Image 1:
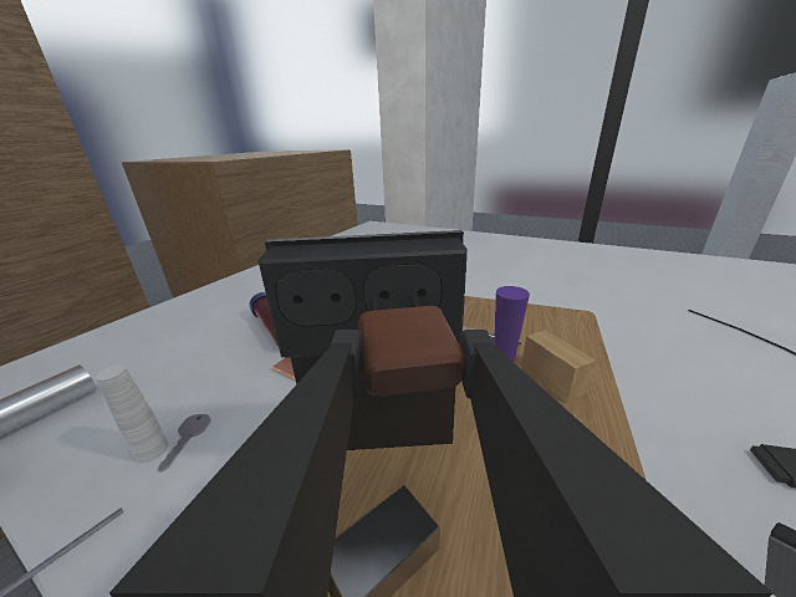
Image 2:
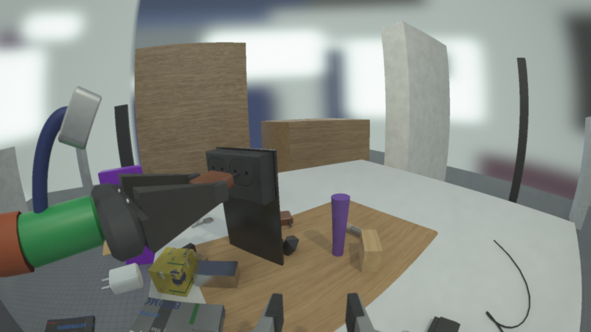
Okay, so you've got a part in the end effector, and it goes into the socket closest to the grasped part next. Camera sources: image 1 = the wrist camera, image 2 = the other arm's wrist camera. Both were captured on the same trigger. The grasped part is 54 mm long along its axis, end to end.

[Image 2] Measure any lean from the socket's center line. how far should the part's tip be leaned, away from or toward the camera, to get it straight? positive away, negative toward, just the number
-5°
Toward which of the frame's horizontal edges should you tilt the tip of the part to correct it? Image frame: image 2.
Toward the bottom edge
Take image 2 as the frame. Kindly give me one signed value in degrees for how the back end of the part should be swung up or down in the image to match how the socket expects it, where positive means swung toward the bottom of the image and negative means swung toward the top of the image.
-7°
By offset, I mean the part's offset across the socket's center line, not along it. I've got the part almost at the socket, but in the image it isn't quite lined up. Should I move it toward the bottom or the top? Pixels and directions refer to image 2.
bottom
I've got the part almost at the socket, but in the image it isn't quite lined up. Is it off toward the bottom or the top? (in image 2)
top
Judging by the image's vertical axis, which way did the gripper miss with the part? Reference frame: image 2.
Up
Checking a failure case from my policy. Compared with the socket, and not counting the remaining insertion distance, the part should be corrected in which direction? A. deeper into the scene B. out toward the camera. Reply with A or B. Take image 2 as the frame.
B
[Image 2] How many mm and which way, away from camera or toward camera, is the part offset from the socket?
5 mm away from the camera.
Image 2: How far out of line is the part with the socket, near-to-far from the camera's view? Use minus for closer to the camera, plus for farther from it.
+5 mm
